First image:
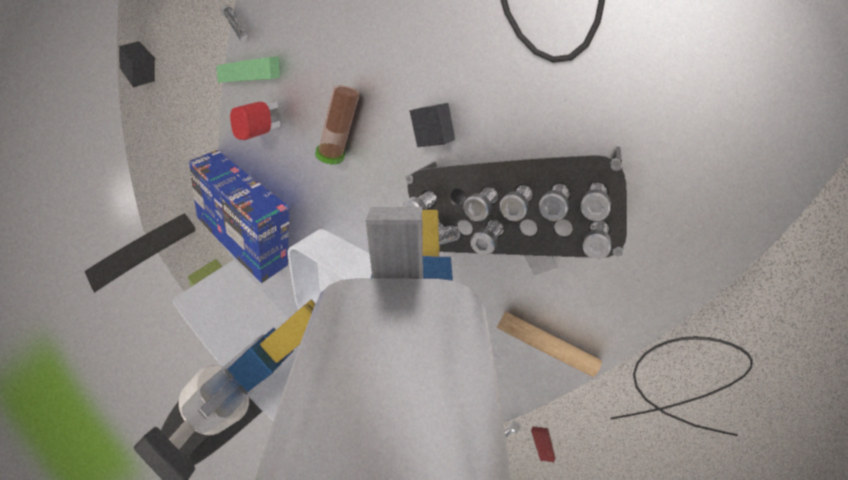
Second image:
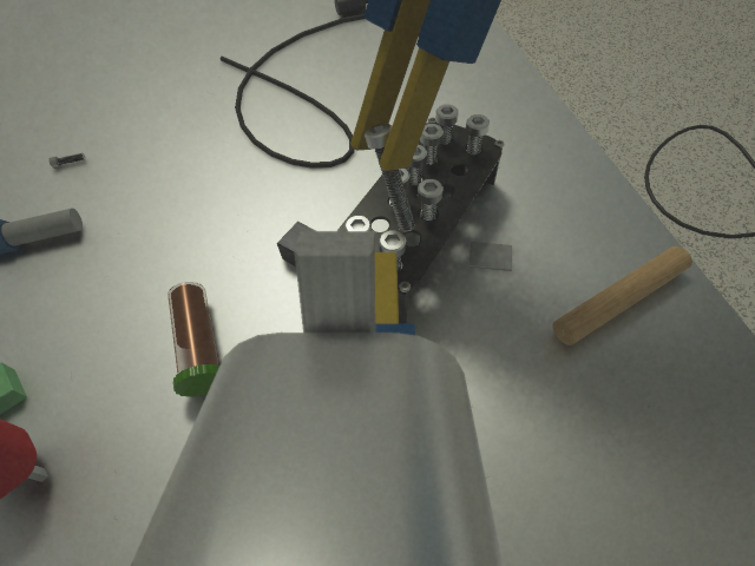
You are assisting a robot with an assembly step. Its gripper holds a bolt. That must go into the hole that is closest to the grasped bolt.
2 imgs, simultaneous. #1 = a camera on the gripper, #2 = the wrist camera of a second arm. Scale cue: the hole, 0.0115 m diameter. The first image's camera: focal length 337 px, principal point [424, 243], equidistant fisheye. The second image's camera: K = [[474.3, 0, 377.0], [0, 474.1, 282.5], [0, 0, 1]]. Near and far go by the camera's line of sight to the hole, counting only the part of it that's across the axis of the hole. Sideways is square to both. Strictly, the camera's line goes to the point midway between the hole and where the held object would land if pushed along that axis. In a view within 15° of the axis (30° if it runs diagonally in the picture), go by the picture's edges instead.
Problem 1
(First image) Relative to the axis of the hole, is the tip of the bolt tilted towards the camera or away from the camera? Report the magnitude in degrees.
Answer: Away, 18°
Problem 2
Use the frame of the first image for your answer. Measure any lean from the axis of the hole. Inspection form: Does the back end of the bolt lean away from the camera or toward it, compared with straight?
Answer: The back end leans 18° toward the camera.
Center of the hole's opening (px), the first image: [464, 228]
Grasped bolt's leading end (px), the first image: [453, 232]
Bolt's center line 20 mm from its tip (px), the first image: [441, 235]
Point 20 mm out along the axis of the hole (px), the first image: [451, 241]
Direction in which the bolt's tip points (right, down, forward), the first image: [0.45, -0.12, 0.88]
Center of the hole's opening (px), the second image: [411, 237]
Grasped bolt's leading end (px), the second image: [407, 227]
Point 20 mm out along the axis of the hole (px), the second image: [411, 216]
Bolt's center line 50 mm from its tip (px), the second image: [385, 153]
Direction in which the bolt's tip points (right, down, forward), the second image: [0.28, 0.73, 0.63]
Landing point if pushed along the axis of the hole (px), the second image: [407, 239]
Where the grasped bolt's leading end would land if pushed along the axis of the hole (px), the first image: [460, 225]
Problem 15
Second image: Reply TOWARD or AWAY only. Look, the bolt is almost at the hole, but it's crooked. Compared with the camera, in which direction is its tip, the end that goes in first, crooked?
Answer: TOWARD
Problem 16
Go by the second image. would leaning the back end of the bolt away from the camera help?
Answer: no
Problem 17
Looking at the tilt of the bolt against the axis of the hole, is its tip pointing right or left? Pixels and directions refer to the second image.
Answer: Right
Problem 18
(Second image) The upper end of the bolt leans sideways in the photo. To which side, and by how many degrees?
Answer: Left, 14°
